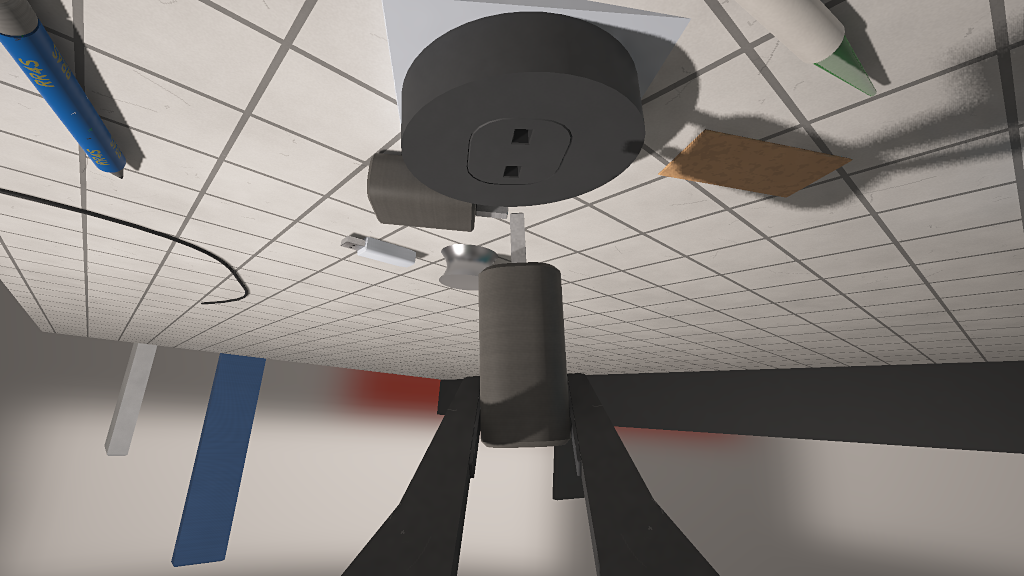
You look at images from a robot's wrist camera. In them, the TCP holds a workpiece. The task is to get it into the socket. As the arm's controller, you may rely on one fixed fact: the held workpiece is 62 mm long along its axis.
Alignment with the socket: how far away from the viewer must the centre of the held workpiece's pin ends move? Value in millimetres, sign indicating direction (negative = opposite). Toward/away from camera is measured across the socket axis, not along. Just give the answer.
5.8

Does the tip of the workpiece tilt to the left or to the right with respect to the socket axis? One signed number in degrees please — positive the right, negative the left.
1

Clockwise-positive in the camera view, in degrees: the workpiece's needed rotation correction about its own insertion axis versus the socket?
11°

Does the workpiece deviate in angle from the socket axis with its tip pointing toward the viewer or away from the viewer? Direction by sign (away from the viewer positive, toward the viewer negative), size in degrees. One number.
0

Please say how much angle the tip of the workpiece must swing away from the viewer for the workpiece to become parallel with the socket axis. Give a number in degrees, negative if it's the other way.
0

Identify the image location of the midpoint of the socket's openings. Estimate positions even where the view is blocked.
(517, 155)

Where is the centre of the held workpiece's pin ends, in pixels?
(518, 230)

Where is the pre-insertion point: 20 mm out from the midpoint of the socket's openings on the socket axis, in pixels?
(520, 210)

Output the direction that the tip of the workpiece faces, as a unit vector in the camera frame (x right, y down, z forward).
[-0.03, -0.97, 0.25]

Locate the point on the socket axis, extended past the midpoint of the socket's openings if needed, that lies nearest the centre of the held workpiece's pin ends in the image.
(522, 237)

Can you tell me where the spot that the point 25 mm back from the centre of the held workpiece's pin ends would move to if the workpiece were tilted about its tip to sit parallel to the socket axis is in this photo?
(523, 309)

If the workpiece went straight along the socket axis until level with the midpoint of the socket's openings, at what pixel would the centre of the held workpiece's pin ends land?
(513, 146)
